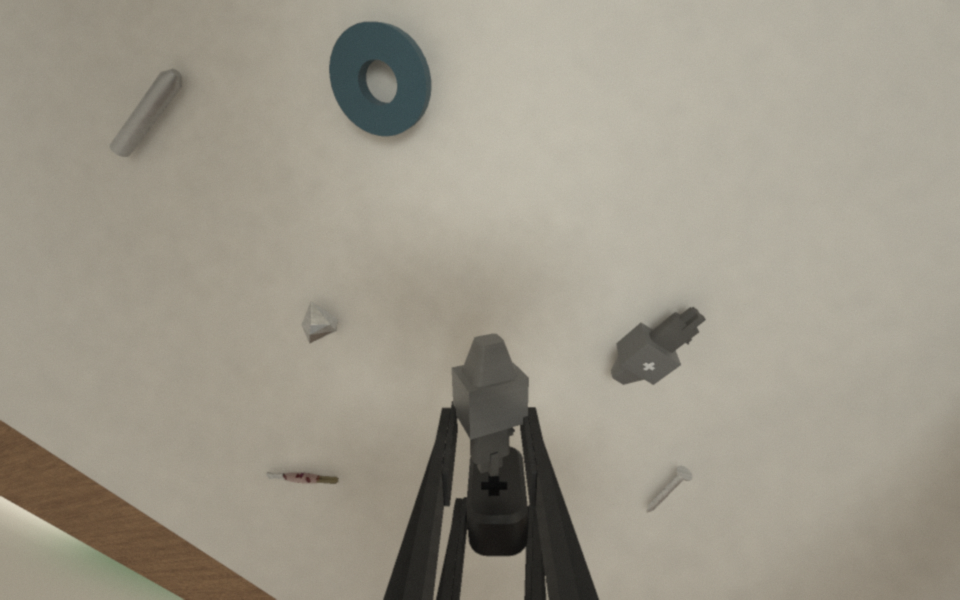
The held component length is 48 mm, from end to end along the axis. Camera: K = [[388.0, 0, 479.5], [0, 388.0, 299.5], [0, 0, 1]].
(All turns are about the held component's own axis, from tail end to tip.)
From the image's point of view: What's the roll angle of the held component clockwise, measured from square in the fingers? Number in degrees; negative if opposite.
-23
